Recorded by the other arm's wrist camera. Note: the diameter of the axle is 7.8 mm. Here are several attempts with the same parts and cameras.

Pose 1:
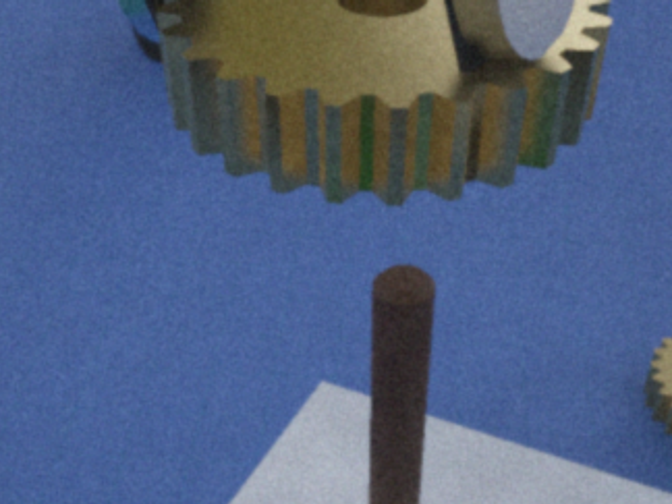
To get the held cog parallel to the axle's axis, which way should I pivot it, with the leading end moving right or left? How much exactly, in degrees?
0.7 degrees right
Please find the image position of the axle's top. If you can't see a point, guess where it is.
[404, 277]
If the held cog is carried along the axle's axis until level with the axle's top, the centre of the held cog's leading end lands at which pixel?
[375, 274]

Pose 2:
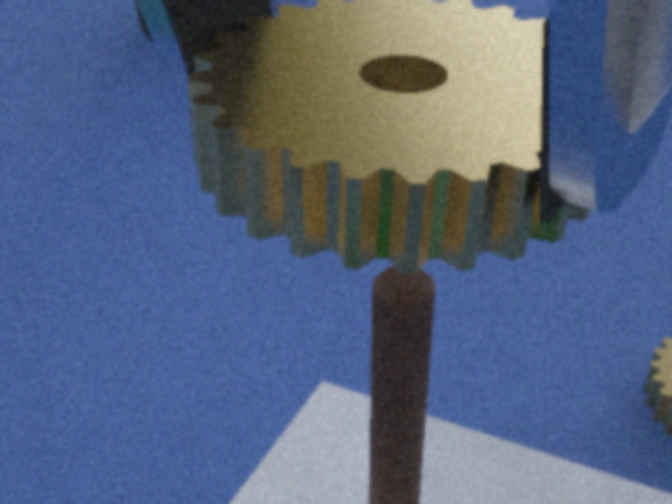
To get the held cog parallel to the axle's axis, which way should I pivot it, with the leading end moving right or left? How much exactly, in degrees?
1.9 degrees right
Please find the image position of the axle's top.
[404, 277]
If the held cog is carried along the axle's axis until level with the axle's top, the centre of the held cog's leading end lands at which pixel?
[393, 280]
